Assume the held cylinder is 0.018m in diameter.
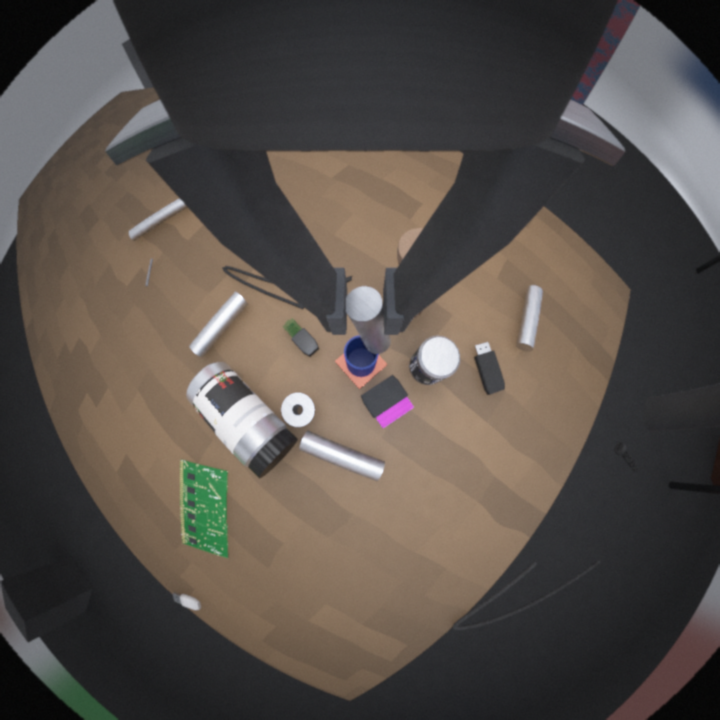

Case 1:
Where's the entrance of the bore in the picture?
(361, 352)
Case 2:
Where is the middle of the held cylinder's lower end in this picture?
(377, 341)
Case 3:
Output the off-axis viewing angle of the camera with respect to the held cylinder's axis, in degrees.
16°
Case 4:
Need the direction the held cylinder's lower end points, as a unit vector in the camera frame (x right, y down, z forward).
[0.14, 0.19, 0.97]
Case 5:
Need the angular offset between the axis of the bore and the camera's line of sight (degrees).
14°
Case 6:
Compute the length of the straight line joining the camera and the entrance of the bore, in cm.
20.0 cm
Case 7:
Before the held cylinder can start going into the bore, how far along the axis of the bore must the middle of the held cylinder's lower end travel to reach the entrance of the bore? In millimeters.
Hard to tell when looking along the axis: roughly 0 to 14 mm. A side view would help.
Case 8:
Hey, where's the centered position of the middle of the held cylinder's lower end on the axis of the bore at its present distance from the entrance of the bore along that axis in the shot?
(361, 350)
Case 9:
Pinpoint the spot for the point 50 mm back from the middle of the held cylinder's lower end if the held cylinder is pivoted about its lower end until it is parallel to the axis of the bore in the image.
(383, 316)
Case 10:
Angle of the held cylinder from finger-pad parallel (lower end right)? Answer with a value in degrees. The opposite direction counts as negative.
8
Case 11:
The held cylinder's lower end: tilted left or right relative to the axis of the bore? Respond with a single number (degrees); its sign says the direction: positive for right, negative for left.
9
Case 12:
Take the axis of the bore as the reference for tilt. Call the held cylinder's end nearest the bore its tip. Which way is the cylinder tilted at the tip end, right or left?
Right
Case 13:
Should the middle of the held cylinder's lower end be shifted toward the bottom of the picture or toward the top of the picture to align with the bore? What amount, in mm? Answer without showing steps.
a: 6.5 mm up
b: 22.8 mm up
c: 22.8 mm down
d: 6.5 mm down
d
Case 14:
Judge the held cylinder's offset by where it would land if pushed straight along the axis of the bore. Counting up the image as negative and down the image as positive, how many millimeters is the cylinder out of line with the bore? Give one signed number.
-6.5 mm
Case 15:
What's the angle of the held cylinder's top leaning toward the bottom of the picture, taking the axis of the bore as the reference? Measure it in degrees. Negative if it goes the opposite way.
0
